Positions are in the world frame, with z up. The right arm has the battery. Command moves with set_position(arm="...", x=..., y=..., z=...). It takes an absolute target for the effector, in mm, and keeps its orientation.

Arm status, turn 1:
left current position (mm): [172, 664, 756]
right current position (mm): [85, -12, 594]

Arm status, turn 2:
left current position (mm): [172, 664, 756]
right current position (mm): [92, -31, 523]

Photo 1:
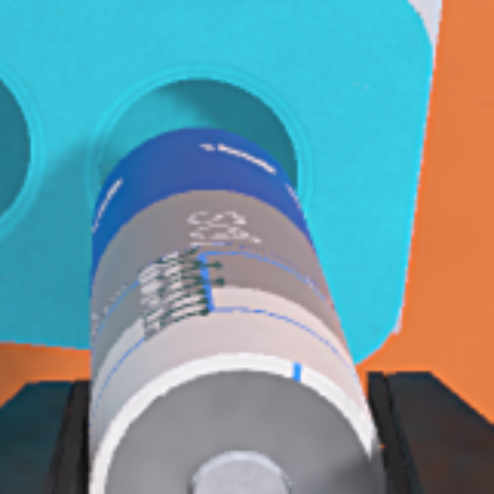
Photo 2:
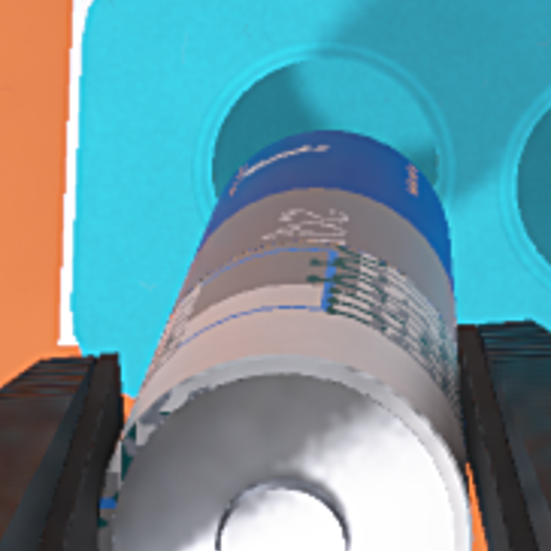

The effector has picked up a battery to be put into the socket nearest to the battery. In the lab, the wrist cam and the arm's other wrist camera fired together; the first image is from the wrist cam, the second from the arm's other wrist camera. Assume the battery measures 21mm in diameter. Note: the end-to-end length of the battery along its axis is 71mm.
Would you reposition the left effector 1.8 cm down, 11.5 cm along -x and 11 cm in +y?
set_position(arm="left", x=57, y=774, z=738)
